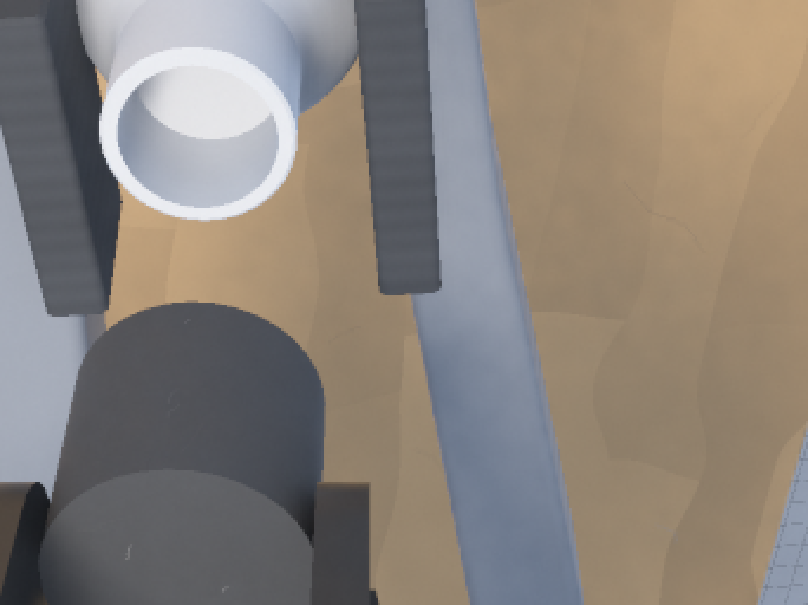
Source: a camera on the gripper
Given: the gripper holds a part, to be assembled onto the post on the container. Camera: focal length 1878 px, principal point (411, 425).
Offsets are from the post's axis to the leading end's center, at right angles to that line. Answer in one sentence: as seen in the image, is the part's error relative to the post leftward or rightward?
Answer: Its error is rightward.
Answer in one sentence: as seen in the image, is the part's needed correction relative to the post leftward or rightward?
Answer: Its needed correction is leftward.
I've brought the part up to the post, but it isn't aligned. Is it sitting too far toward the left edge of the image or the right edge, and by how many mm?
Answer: The right edge, 3 mm
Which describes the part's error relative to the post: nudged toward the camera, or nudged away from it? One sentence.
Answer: It's nudged away from the camera.
